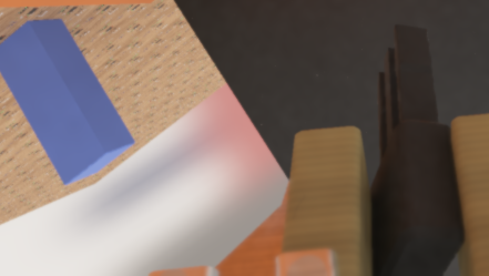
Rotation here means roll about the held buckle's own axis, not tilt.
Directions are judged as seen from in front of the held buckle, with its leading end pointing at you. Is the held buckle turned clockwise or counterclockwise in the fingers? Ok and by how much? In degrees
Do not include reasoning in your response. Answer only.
18 degrees counterclockwise

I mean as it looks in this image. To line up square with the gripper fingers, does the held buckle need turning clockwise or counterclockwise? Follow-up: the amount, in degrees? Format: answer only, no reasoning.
18 degrees counterclockwise

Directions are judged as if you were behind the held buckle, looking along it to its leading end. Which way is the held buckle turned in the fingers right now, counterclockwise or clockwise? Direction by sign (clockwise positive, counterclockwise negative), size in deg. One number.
18

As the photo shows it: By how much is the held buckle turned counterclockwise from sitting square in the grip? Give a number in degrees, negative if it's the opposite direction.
-18
